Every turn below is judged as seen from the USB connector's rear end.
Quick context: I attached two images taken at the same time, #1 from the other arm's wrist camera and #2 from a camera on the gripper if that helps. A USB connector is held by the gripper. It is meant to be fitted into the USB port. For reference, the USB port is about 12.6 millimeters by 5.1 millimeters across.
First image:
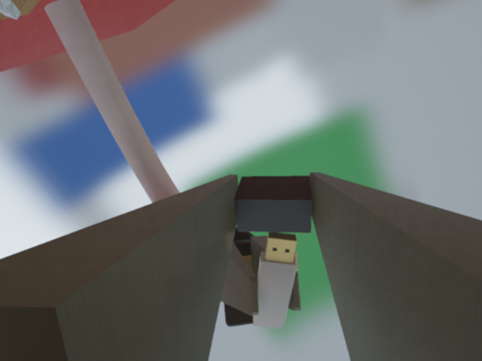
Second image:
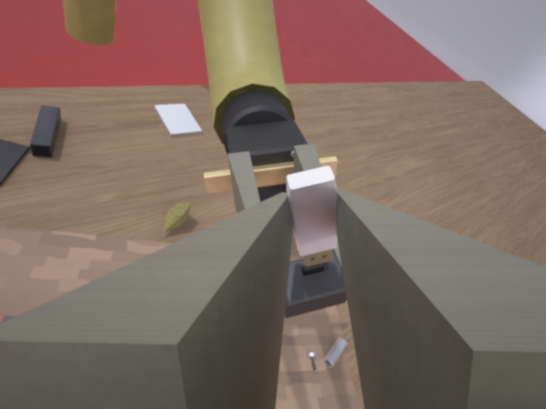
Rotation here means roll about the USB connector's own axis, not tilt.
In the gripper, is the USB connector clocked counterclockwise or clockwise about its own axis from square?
Counterclockwise
